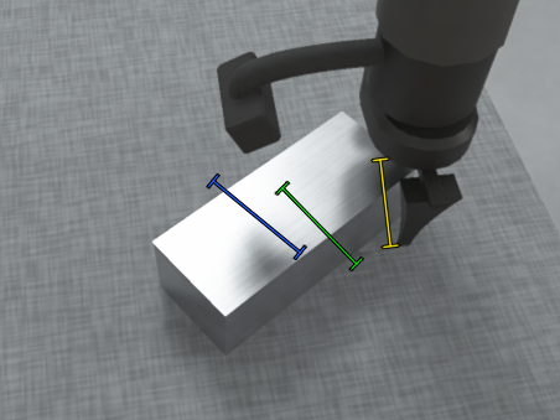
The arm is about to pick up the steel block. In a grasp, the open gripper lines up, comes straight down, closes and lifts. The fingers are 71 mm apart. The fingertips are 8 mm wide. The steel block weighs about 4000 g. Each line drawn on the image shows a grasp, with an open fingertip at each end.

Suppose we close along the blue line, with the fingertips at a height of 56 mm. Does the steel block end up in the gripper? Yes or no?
No
